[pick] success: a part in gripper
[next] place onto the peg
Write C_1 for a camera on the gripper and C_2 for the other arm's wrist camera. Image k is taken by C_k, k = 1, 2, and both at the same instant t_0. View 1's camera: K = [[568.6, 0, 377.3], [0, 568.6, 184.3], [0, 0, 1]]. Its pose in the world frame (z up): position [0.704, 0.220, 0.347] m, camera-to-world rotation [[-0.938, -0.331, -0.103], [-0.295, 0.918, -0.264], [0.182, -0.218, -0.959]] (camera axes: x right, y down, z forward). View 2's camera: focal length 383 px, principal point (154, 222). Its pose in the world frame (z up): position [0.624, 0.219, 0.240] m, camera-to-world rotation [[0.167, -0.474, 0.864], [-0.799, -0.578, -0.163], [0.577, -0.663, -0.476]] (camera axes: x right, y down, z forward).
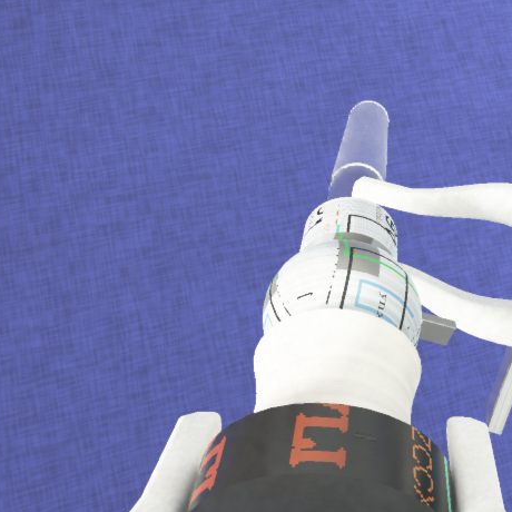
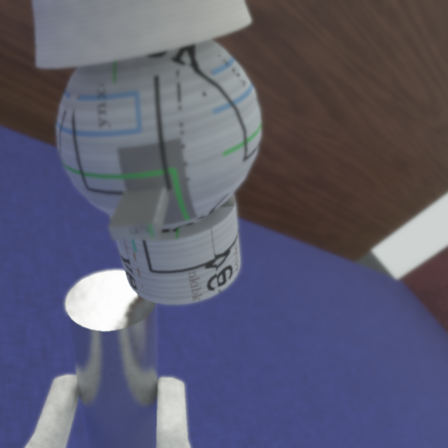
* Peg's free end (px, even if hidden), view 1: (344, 269)
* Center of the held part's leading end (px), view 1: (350, 235)
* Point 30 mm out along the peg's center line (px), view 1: (333, 333)
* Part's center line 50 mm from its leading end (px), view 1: (335, 394)
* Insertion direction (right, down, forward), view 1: [0.03, -0.37, 0.93]
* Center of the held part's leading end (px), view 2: (182, 265)
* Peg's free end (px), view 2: (111, 297)
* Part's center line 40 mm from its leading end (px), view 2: (146, 70)
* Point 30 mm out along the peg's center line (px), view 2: (101, 172)
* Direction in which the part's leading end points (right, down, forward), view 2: [0.18, 0.84, 0.51]
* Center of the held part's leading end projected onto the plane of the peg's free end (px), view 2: (181, 296)
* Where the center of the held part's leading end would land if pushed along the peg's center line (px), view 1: (353, 221)
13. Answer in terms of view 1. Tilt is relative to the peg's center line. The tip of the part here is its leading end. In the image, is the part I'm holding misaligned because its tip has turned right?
No
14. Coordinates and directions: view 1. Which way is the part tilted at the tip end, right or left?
Left
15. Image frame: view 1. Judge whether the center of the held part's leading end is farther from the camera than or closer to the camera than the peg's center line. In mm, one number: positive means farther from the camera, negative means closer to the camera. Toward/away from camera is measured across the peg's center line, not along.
-15.8
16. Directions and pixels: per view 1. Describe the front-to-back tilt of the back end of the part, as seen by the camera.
Leaning away from the camera
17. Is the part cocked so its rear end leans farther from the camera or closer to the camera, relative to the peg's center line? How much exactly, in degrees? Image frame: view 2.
Closer, 2°
